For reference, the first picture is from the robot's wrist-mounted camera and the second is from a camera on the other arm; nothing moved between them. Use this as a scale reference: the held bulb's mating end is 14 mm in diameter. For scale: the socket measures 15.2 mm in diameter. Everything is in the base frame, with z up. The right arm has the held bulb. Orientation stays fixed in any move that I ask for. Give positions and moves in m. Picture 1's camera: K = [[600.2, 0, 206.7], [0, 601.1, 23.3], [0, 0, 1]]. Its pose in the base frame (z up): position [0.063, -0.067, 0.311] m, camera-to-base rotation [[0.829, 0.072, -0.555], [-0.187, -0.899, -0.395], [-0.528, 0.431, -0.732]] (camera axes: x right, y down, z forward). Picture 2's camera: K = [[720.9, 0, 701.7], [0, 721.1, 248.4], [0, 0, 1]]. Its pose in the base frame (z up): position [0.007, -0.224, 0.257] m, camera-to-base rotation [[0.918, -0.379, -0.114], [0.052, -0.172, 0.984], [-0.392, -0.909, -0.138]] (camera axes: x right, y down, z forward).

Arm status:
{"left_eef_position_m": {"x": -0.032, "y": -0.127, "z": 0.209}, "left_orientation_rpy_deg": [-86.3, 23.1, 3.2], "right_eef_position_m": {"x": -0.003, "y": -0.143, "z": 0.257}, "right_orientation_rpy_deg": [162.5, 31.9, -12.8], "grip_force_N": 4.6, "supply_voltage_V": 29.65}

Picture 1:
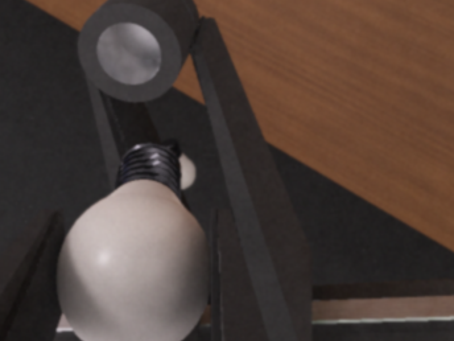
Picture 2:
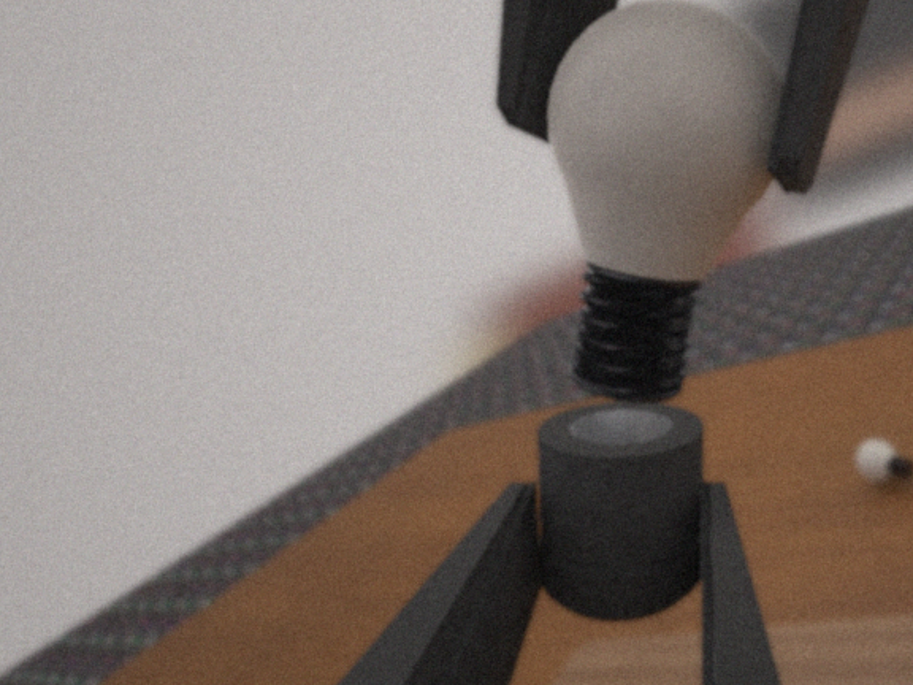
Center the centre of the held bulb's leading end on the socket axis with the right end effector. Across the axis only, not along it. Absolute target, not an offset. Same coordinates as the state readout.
{"x": -0.007, "y": -0.121, "z": 0.257}
